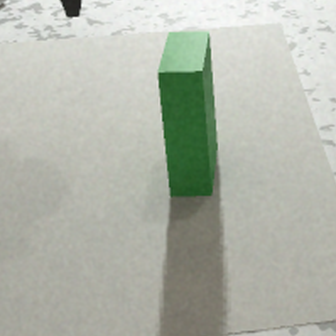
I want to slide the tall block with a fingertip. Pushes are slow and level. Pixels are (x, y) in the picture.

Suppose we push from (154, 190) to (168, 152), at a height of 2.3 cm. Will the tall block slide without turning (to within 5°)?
No
